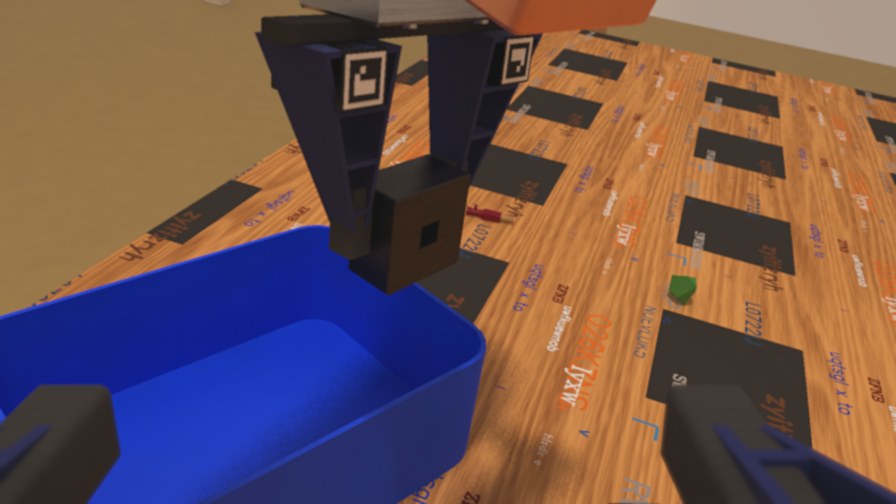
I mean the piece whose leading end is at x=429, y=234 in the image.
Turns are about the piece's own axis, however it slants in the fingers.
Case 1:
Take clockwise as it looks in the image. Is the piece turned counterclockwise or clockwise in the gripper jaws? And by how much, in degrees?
counterclockwise, 4°
